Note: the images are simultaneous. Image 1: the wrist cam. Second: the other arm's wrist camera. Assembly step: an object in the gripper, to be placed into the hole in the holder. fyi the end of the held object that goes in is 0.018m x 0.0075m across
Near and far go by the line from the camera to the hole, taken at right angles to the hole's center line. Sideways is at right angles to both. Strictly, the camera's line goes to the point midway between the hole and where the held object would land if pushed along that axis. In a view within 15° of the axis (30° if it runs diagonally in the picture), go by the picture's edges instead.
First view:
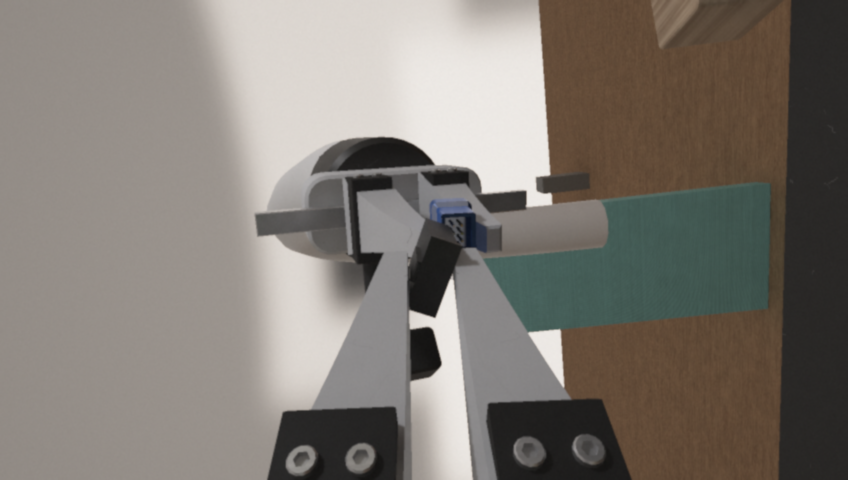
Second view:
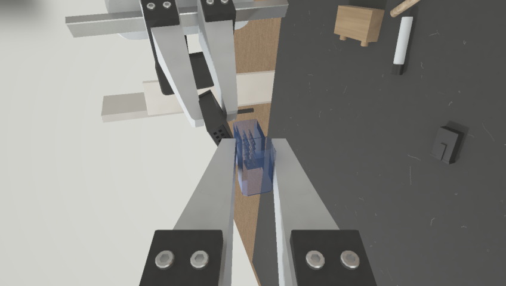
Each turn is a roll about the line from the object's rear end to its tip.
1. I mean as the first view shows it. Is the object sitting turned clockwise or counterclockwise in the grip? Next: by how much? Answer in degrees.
22 degrees clockwise
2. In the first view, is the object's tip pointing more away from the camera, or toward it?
away
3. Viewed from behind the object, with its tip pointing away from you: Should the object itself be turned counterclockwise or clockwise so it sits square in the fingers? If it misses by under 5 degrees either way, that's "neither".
counterclockwise
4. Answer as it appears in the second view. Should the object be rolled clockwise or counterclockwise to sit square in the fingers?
clockwise
